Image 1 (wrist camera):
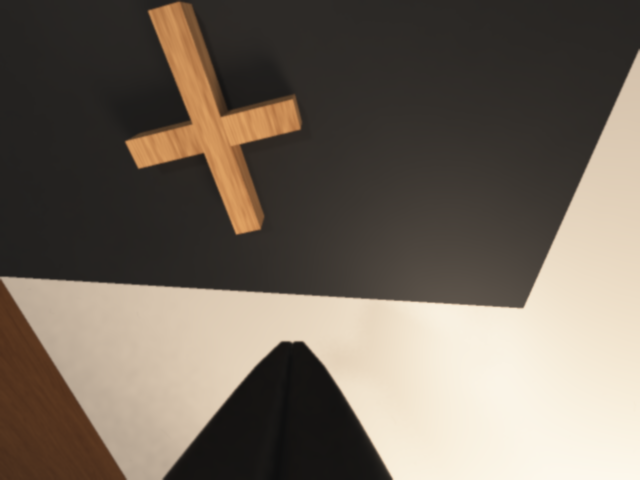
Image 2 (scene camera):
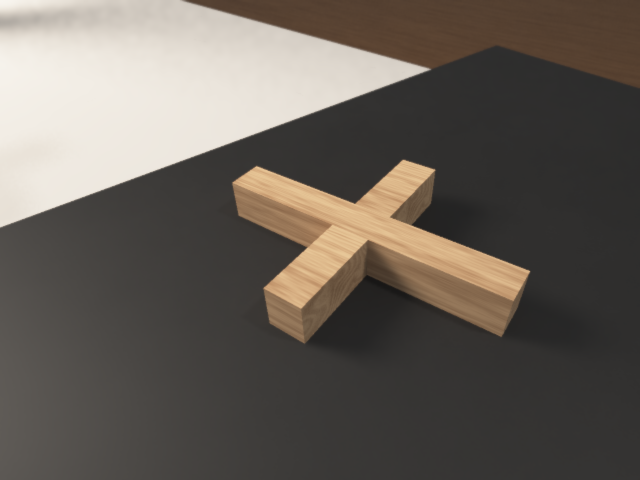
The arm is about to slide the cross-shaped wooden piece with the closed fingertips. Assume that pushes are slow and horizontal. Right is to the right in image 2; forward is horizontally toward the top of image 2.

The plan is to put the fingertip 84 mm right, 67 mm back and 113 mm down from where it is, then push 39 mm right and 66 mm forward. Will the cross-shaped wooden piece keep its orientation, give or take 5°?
No
